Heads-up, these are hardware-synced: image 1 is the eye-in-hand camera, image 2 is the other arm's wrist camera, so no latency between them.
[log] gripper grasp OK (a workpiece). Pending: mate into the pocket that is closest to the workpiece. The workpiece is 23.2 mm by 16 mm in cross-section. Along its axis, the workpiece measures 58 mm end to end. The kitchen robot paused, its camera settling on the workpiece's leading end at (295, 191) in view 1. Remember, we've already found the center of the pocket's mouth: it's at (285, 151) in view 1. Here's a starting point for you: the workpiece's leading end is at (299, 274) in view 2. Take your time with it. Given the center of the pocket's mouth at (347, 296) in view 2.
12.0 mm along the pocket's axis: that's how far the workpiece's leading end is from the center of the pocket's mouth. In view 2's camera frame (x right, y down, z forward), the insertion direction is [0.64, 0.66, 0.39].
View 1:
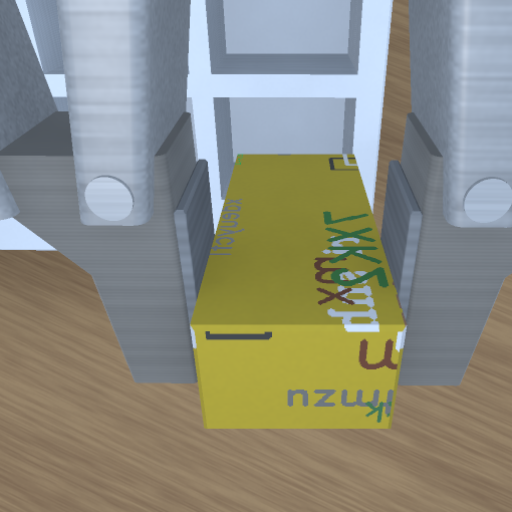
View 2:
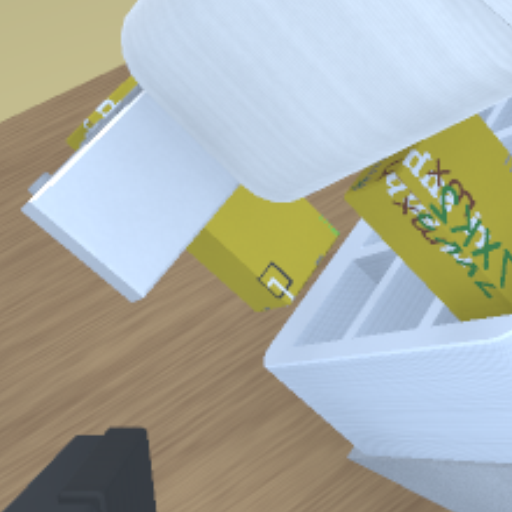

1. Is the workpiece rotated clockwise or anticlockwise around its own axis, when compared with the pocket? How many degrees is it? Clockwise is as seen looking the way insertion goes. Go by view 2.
0.0°
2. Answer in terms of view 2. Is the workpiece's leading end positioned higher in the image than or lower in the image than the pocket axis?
Lower
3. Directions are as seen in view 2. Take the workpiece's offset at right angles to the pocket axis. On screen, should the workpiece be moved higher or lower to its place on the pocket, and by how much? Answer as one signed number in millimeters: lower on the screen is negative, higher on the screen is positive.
+4.3 mm
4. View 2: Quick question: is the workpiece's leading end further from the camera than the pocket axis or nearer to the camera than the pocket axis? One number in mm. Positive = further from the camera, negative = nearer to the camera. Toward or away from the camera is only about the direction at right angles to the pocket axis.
2.8
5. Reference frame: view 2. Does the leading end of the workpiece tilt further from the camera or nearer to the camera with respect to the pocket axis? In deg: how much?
0.3° further
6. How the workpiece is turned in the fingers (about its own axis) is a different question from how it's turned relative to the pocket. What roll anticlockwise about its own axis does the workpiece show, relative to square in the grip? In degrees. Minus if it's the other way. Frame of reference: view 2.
0.0
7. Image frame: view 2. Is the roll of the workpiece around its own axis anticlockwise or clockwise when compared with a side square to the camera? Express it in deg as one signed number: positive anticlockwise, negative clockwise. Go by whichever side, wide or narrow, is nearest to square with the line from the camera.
26.7
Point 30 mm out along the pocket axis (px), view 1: (280, 205)
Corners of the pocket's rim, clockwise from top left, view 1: (213, 97), (356, 97), (349, 200), (221, 199)
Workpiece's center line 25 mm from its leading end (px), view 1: (296, 247)
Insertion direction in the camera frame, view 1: [0.01, -0.56, 0.83]
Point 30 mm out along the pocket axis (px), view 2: (261, 211)
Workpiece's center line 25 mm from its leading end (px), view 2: (224, 202)
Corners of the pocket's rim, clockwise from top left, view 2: (352, 260), (404, 245), (341, 339), (291, 347)
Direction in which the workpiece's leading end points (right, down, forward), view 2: [0.64, 0.66, 0.39]
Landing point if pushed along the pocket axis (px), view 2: (332, 306)
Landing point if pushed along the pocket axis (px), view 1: (296, 171)
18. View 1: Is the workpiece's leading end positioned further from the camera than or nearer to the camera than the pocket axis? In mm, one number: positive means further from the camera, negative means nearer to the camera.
4.3
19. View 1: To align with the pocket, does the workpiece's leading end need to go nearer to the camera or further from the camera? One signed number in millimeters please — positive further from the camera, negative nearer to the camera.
-4.3
